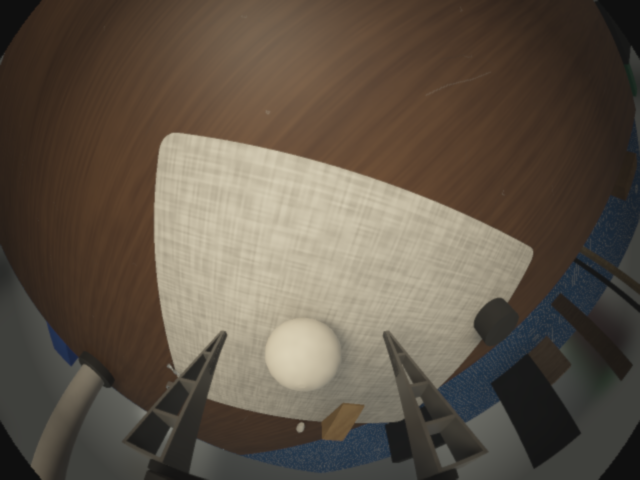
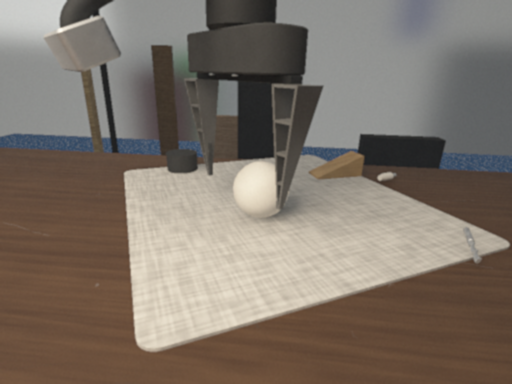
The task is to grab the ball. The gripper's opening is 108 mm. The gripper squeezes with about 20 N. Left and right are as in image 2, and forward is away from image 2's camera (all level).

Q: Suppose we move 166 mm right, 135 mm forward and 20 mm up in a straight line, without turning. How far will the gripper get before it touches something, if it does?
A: All the way
